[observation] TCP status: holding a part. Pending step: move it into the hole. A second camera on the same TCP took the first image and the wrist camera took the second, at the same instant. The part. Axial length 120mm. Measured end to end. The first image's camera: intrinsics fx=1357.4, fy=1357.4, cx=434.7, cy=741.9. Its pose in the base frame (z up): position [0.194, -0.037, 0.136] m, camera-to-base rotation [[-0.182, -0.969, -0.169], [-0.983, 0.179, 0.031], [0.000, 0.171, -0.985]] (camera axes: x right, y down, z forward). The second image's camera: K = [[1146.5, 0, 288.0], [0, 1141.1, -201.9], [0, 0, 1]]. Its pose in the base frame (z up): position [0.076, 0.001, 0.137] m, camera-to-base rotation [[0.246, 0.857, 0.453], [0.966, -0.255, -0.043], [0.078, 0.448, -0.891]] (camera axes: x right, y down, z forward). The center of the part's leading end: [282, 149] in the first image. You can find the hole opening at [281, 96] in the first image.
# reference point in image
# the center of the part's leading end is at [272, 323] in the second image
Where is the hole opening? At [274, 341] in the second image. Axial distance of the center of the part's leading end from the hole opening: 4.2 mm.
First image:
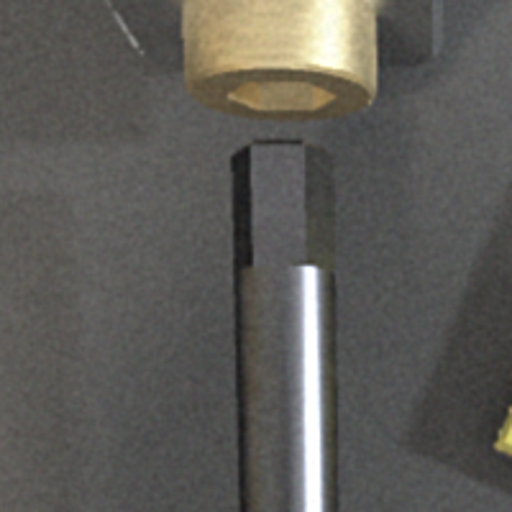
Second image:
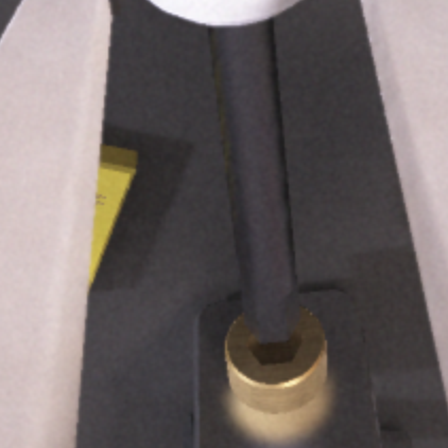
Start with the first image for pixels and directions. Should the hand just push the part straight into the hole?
Yes. It's lined up and straight, so slide it straight in.
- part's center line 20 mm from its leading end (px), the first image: [287, 395]
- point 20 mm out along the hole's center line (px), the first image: [286, 345]
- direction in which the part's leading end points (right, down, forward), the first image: [0.00, -0.99, -0.17]
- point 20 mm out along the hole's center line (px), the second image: [265, 250]
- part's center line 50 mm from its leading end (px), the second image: [245, 72]
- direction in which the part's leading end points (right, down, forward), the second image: [0.07, 0.89, 0.46]
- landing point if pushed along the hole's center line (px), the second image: [274, 341]
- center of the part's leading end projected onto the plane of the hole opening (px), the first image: [281, 96]
